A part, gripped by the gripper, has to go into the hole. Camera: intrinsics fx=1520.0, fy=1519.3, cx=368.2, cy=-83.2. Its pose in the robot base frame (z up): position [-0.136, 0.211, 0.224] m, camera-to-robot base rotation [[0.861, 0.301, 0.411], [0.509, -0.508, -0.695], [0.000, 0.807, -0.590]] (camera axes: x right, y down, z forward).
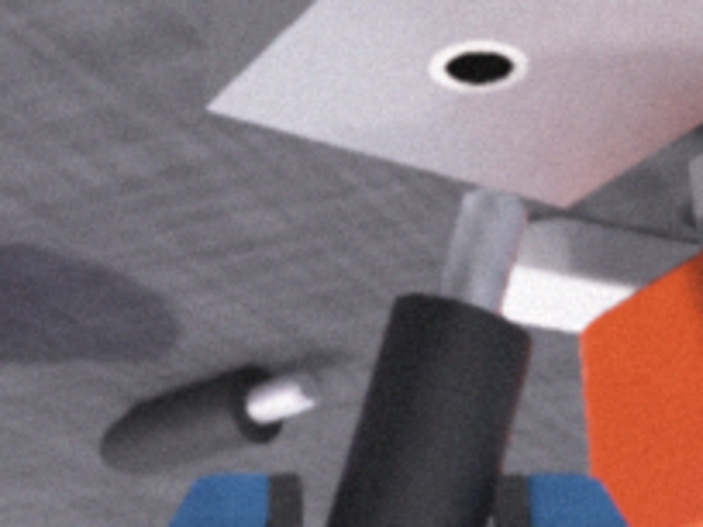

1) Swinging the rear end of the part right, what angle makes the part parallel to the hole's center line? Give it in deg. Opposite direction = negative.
+18
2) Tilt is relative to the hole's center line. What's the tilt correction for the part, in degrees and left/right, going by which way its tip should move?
18° left
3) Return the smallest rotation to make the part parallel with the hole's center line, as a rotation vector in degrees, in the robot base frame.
[-13, 12, 0]
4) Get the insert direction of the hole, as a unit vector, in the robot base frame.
[0.00, 0.00, -1.00]
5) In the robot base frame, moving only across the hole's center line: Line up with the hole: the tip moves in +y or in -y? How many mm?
1.3 mm +y
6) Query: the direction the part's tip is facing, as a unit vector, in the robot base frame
[0.21, 0.23, -0.95]
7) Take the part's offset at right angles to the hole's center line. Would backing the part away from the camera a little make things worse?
Yes
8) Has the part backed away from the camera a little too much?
Yes
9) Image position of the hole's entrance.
(479, 67)
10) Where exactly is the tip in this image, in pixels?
(498, 197)
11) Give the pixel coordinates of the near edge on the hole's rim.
(478, 48)
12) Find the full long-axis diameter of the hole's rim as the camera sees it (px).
72
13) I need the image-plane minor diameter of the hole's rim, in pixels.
37
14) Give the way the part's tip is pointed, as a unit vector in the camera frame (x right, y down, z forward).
[0.30, -0.82, 0.49]
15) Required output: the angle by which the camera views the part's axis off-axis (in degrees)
69
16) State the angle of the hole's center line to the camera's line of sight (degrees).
60
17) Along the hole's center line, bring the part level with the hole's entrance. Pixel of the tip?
(492, 80)
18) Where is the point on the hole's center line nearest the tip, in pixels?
(485, 185)
